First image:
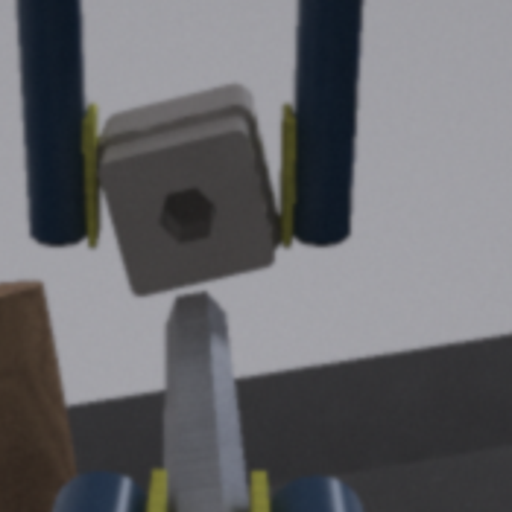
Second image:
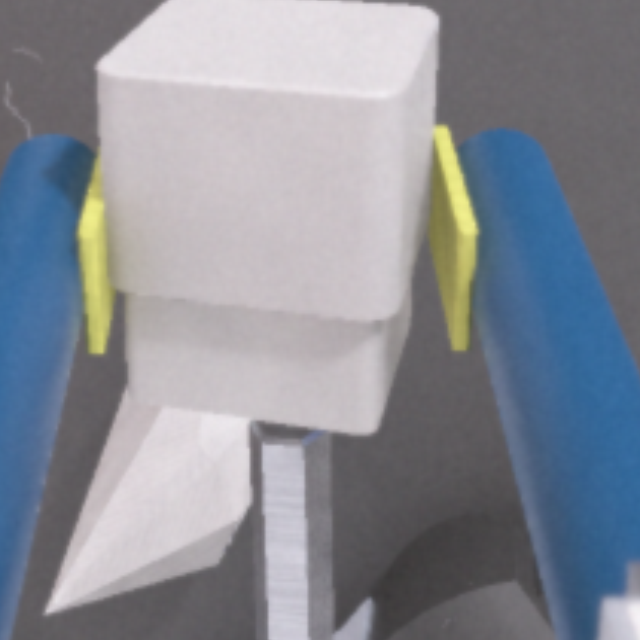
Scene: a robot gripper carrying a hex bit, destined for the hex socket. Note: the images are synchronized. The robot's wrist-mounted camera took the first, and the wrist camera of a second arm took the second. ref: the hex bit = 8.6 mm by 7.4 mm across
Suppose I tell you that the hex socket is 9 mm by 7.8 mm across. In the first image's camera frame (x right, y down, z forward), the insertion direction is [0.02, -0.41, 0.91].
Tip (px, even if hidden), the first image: (195, 317)
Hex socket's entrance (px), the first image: (187, 216)
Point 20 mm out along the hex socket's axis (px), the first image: (184, 254)
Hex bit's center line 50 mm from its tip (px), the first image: (203, 458)
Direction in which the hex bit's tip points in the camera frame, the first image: [0.00, -0.39, 0.92]
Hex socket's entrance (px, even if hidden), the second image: (275, 356)
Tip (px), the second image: (288, 421)
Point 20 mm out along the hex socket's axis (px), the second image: (275, 535)
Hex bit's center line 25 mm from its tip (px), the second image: (294, 621)
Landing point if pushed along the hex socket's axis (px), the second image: (289, 299)
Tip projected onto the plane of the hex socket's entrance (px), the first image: (197, 286)
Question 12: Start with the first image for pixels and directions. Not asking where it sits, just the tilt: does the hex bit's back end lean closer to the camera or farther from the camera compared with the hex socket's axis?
Closer
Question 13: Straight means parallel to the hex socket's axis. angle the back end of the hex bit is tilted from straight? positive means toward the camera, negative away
+2°
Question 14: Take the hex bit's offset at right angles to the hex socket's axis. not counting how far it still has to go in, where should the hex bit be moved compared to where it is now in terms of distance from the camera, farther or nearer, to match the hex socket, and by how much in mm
nearer, 10.8 mm
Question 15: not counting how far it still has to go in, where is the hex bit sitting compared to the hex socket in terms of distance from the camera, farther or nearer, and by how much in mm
farther, 10.8 mm
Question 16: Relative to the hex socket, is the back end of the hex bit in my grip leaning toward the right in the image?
Yes
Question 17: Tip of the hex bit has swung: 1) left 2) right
1
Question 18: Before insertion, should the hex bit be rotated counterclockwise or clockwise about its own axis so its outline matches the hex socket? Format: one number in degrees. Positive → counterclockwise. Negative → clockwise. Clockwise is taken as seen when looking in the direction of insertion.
4
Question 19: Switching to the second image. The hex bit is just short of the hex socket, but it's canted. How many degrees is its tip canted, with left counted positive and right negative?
+2°
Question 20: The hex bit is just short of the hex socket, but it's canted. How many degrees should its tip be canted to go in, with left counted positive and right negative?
-2°
